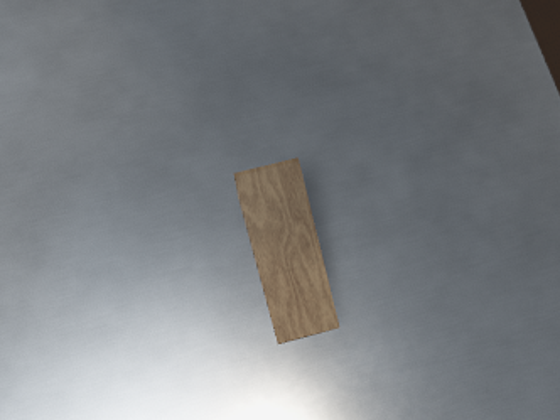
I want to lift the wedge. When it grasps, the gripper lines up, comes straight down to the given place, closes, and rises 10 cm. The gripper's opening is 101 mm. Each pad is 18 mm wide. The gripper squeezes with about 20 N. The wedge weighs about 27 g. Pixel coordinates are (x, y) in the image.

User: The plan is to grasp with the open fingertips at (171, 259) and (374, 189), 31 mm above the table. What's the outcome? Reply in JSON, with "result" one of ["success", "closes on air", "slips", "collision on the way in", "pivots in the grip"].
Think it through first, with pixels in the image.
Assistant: Way in: clear.
Between the pads: nothing. They close 7 mm short of it.
Answer: {"result": "closes on air"}
